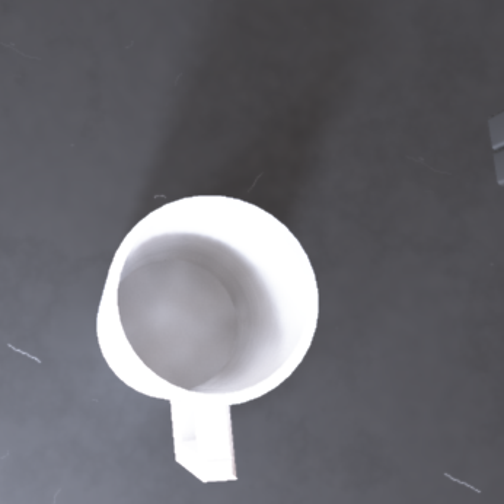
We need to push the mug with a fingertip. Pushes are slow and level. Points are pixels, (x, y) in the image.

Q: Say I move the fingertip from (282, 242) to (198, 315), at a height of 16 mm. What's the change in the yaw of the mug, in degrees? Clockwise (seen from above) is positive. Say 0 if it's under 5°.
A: 0
